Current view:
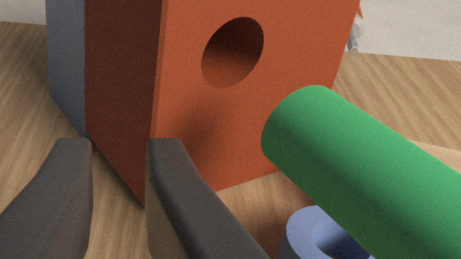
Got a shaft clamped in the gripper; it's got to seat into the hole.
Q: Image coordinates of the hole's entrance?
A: (233,54)

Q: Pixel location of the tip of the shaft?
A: (299,125)

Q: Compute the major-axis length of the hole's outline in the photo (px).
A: 79 px

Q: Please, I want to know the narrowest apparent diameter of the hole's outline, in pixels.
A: 53 px

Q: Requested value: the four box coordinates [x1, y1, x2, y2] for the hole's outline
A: [200, 16, 263, 88]

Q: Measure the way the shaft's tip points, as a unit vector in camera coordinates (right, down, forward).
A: [-0.38, -0.53, 0.76]

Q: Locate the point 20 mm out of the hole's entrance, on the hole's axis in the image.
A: (273,80)

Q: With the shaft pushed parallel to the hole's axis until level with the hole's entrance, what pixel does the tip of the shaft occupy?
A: (219,69)

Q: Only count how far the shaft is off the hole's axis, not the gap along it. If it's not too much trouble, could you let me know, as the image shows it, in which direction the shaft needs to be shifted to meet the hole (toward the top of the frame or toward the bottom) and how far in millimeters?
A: Toward the top of the frame, 7 mm

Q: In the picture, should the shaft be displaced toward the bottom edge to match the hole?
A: No

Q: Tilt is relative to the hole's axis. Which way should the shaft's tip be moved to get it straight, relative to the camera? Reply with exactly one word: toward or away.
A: toward

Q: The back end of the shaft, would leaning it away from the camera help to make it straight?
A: Yes

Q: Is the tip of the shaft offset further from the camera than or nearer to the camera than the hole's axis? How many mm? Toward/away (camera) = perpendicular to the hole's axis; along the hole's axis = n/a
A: nearer, 1 mm
